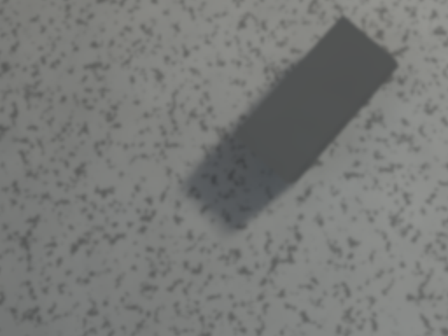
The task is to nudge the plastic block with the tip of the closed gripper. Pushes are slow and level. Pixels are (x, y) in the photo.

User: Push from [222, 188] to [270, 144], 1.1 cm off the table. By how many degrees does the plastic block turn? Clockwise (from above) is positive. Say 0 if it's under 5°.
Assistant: 0
